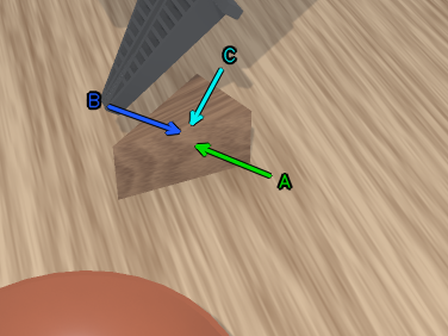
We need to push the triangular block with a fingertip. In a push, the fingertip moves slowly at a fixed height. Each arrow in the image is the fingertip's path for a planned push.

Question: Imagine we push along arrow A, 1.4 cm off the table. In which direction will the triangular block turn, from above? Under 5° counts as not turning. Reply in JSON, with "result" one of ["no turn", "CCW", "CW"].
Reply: {"result": "CCW"}
